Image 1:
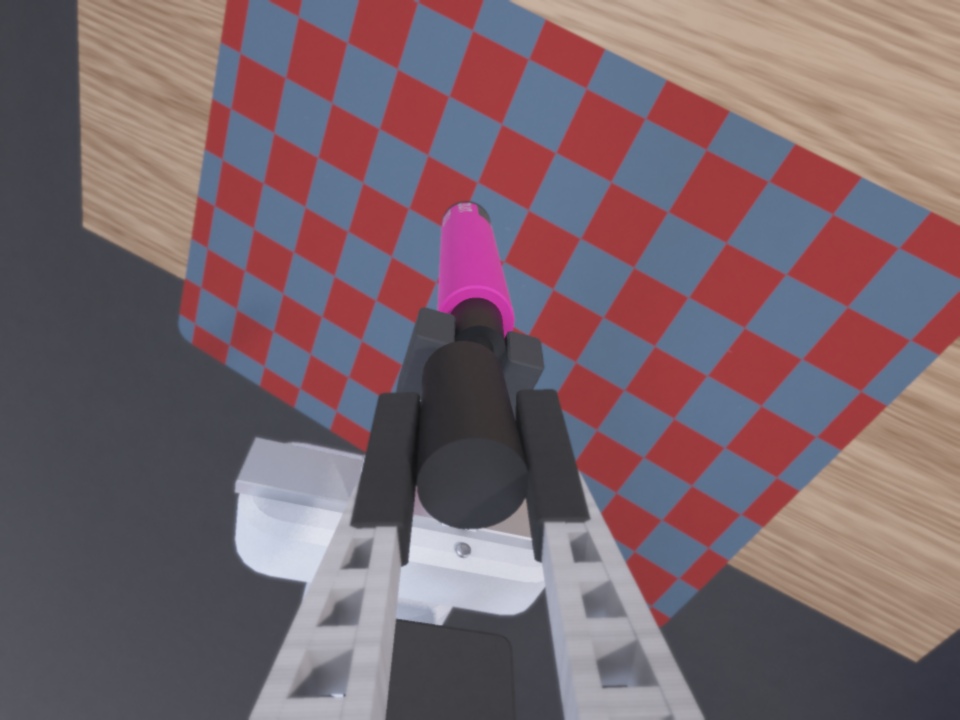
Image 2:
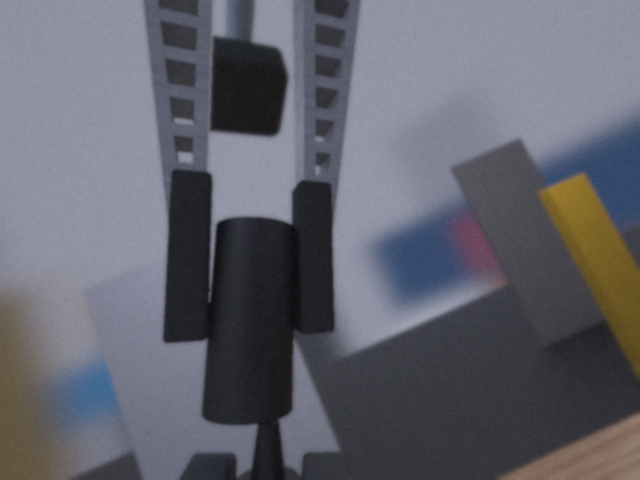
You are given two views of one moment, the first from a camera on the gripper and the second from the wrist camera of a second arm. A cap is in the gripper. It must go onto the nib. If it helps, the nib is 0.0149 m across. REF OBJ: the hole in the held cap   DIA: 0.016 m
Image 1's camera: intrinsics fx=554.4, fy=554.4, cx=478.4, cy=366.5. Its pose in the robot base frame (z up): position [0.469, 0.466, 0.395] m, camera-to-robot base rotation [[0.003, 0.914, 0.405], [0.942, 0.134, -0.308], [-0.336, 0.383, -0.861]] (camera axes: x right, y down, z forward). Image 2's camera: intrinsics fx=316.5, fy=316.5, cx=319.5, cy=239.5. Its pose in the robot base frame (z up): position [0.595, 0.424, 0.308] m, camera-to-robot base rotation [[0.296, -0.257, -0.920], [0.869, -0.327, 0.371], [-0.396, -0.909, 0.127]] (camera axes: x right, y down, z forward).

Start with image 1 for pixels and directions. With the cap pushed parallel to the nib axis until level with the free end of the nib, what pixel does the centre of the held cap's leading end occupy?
(462, 372)

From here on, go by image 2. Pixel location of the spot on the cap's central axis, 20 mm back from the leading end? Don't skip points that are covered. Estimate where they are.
(252, 311)

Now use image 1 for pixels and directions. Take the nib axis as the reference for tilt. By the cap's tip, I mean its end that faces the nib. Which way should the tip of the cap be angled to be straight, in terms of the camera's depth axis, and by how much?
Toward the camera, 3°

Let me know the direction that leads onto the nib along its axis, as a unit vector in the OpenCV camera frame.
[-0.05, -0.48, 0.88]

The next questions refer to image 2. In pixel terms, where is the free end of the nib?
(268, 422)

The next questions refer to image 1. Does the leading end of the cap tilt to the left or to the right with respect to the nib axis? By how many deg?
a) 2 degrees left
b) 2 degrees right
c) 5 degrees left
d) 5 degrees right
a

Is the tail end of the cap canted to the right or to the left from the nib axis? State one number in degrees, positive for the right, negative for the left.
2

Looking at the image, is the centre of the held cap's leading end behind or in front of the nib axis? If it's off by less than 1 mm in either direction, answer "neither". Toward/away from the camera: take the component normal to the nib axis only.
neither

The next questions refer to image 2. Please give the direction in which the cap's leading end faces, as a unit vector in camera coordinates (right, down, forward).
[0.01, 0.97, -0.24]

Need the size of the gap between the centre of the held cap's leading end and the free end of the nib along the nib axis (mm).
2.5 mm

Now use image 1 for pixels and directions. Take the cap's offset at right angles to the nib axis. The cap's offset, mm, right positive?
-4.2 mm

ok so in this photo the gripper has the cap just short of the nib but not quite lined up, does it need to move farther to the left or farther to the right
farther to the right

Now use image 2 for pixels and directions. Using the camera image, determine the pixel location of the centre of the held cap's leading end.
(248, 411)

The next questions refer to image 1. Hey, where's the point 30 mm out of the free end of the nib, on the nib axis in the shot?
(488, 452)

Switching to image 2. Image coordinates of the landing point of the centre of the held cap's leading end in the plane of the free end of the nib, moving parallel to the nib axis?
(248, 424)

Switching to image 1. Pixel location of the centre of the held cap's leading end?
(462, 377)

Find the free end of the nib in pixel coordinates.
(480, 372)

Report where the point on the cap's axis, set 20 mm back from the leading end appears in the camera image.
(467, 424)

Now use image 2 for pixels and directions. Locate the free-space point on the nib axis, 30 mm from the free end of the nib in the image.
(270, 277)

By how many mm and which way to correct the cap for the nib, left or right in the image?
4.2 mm right

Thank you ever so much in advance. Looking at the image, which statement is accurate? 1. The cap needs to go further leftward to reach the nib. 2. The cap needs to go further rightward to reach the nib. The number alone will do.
2
